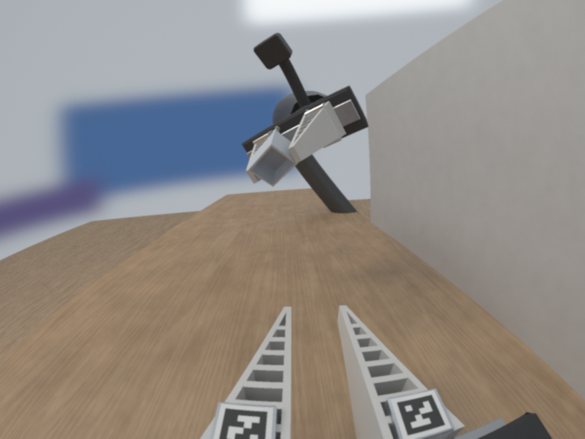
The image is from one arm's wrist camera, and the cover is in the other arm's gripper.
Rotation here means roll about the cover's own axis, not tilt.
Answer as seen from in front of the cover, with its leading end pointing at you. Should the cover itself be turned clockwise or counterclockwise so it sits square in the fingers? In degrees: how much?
Clockwise, 18 deg
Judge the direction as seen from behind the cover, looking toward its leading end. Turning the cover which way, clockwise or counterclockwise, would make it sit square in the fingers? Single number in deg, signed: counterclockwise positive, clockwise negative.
18
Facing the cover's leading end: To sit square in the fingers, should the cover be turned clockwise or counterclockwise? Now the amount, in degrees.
Clockwise, 18 deg
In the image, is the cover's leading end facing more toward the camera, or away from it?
Toward
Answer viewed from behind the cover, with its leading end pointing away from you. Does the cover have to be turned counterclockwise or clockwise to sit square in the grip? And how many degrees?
Counterclockwise, 18 deg
